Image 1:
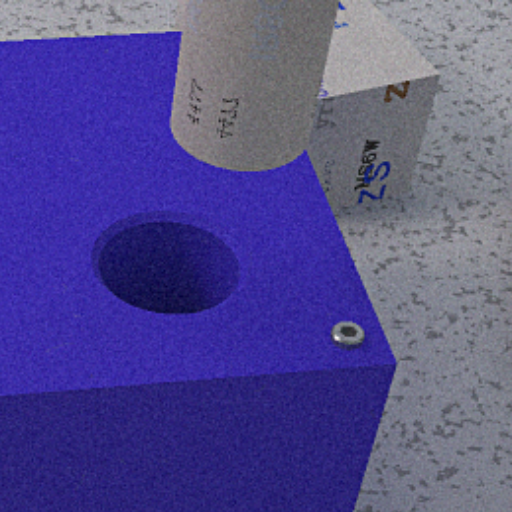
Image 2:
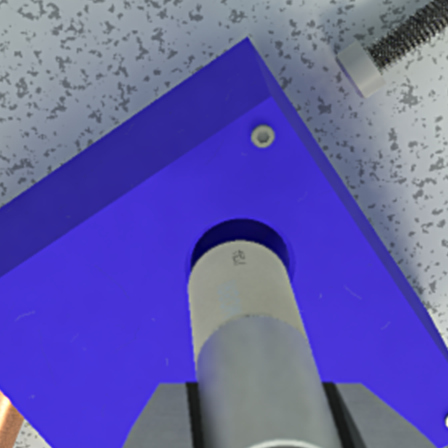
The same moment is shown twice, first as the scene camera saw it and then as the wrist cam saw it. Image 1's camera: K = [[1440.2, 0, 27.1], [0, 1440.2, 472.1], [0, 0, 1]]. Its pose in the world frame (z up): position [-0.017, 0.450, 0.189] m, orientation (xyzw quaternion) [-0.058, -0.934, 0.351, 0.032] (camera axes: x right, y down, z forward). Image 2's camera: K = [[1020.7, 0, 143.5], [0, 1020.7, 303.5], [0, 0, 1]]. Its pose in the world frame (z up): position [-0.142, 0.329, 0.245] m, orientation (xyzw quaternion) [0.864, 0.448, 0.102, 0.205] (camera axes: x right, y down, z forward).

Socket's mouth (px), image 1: (169, 260)
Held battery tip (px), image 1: (239, 130)
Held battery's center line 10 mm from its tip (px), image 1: (250, 64)
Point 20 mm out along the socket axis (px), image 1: (183, 145)
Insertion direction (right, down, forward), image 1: [-0.02, 0.66, 0.75]
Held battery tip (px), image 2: (238, 286)
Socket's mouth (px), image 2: (240, 266)
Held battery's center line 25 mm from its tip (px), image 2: (251, 351)
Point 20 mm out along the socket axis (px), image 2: (248, 310)
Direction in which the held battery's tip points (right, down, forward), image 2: [0.00, -0.43, 0.90]
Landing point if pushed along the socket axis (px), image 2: (229, 237)
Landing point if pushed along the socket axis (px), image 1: (218, 265)

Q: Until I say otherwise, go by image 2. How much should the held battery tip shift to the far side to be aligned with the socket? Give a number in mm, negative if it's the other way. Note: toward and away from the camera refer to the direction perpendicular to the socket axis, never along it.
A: 6.9

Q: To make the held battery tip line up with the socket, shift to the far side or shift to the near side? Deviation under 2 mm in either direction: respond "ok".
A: Far side

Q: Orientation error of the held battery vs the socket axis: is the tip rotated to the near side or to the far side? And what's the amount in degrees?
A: 1 deg to the far side

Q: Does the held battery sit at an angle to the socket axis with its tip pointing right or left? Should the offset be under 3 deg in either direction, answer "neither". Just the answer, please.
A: neither
